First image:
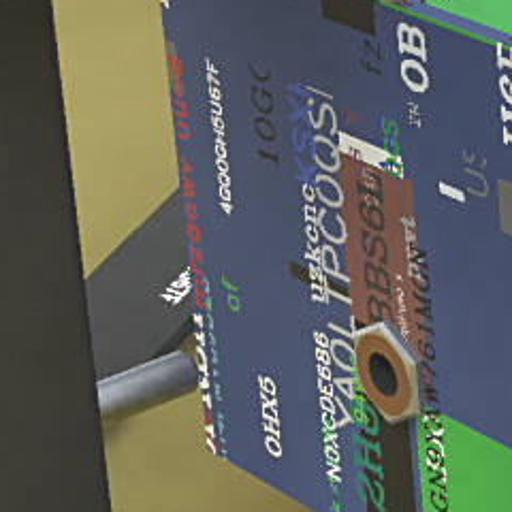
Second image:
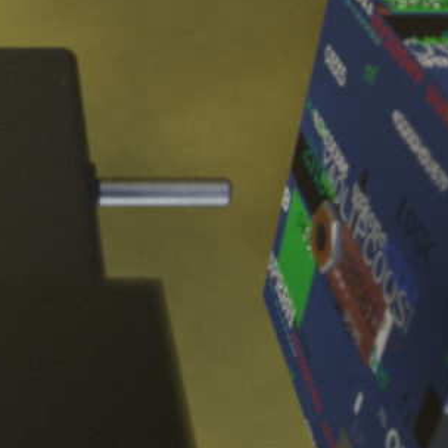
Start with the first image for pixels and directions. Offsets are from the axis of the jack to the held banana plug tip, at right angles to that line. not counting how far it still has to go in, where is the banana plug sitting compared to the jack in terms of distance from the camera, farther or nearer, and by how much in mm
farther, 6.7 mm
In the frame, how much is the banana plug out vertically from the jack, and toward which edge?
6.9 mm, toward the top edge
